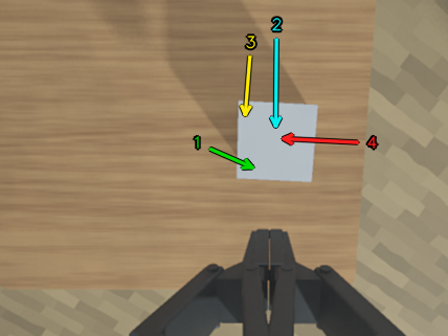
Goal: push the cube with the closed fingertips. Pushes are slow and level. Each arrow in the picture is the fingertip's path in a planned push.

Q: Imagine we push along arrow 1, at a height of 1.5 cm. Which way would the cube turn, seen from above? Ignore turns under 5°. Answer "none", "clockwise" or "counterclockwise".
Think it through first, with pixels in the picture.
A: The push goes from [210, 149] to [252, 167].
In the picture, it goes mostly right.
The center of mass is at [275, 139].
The push's line passes below the center of mass.
Pushing right, below the center of mass, turns it counterclockwise.
Answer: counterclockwise
